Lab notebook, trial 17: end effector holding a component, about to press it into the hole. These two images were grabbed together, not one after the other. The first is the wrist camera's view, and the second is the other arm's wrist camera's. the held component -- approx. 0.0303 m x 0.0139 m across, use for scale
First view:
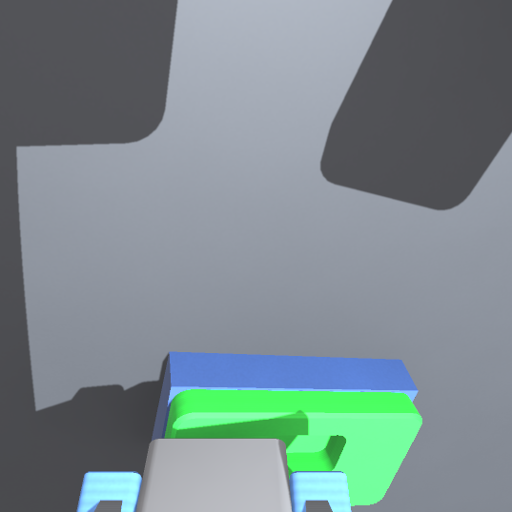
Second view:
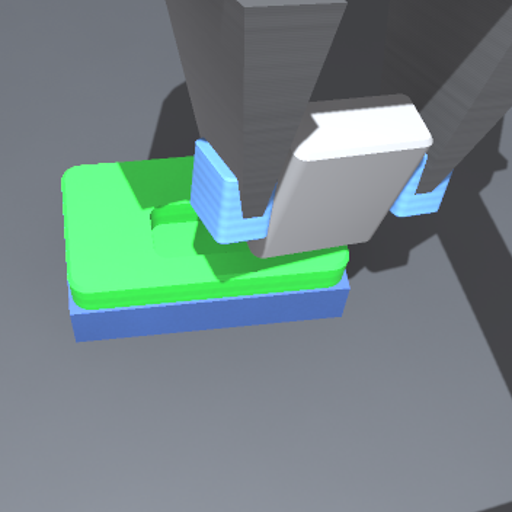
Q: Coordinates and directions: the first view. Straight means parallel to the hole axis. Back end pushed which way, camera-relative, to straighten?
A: Away from the camera.
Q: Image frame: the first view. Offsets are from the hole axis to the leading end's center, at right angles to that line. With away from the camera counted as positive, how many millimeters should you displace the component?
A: 12 mm
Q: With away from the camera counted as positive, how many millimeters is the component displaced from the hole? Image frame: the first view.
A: -12 mm
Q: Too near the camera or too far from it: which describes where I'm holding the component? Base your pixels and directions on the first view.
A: Too near the camera.
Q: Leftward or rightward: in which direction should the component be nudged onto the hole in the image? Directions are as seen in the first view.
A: Rightward
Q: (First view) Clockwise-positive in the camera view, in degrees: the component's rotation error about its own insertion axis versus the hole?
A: -12°
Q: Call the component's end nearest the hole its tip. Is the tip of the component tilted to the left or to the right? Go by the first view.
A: The tip is tilted to the right.
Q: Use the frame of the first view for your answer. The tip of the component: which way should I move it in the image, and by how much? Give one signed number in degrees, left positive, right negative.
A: 10°
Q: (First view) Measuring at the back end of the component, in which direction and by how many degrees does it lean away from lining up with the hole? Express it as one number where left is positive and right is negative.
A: +10°
